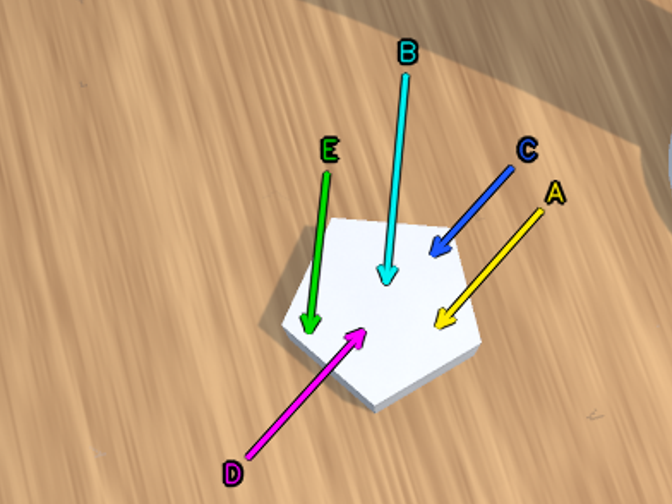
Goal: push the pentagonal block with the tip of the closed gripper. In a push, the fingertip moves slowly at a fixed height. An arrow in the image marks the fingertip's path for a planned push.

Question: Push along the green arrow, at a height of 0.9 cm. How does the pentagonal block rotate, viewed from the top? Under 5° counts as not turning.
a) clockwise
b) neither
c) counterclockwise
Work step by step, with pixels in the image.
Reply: The push goes from (326, 173) to (309, 330).
In the image, it goes mostly down.
The center of mass is at (384, 310).
The push's line passes left of the center of mass.
Pushing down, left of the center of mass, turns it counterclockwise.
Answer: c
